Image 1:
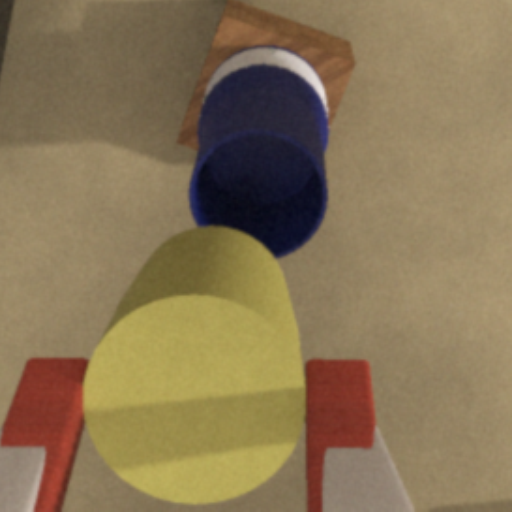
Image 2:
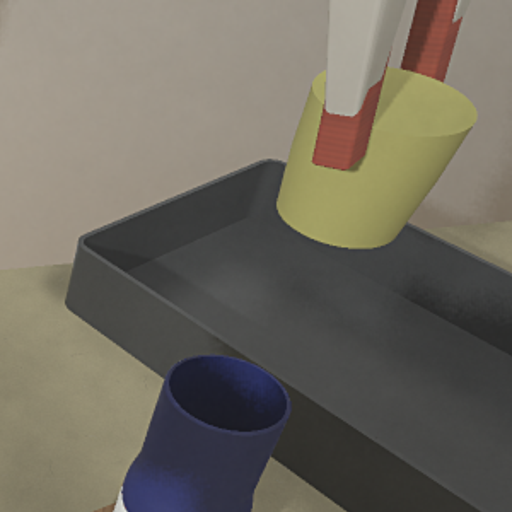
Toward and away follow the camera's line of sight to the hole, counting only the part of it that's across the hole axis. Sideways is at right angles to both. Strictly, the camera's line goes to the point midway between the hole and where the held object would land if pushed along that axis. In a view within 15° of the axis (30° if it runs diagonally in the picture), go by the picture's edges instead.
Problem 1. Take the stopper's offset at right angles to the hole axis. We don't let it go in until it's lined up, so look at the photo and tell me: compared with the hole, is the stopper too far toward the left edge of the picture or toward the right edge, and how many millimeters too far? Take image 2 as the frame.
Toward the right edge, 8.4 mm
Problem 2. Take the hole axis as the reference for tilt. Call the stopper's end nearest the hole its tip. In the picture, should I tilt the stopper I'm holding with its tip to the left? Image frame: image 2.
No
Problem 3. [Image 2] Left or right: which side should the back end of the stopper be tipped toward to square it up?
Left
